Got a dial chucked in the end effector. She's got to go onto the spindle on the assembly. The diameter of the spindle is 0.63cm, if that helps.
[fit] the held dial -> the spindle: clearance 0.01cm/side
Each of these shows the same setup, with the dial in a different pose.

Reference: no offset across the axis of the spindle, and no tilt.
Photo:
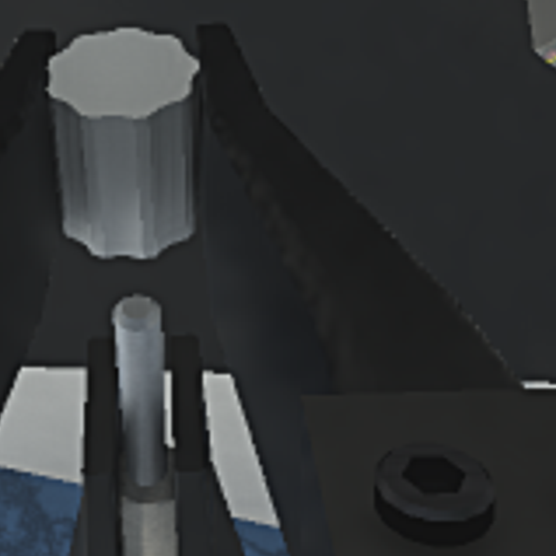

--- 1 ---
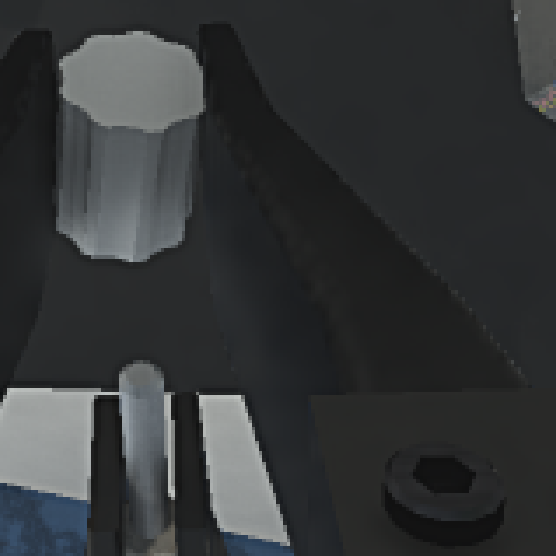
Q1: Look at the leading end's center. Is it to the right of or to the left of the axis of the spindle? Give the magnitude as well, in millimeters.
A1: Left, 1.1 mm

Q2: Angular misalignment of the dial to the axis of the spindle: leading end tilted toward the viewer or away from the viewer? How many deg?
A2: Away, 4 degrees

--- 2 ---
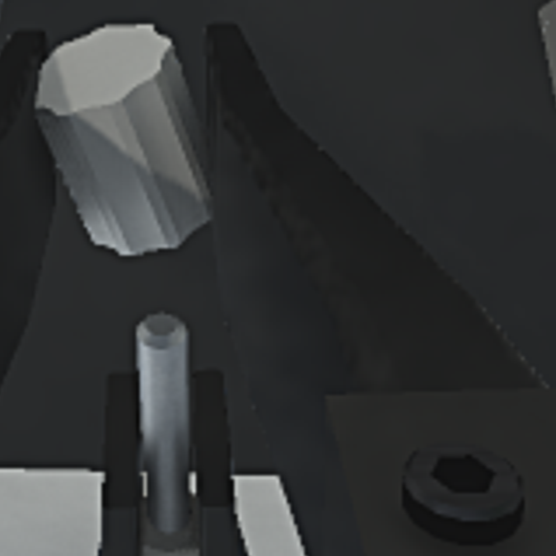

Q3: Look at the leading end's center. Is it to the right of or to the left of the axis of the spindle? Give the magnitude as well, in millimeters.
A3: 0.0 mm

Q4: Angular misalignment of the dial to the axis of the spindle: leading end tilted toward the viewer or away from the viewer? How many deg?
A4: Away, 2 degrees

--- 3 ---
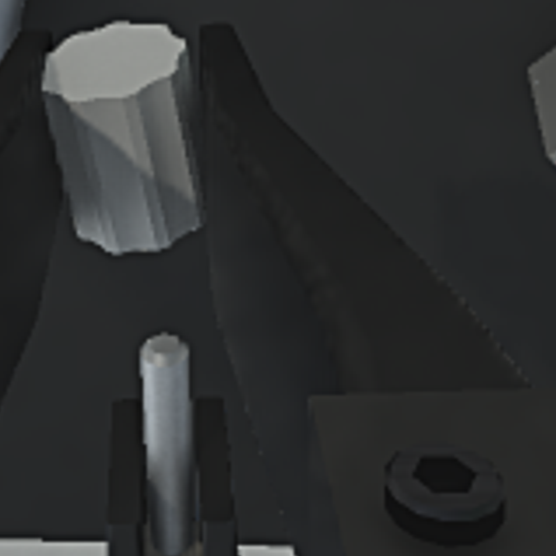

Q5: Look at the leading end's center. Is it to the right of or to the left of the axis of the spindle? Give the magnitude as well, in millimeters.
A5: Left, 1.8 mm

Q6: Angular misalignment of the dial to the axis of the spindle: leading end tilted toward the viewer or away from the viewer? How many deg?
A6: Away, 5 degrees
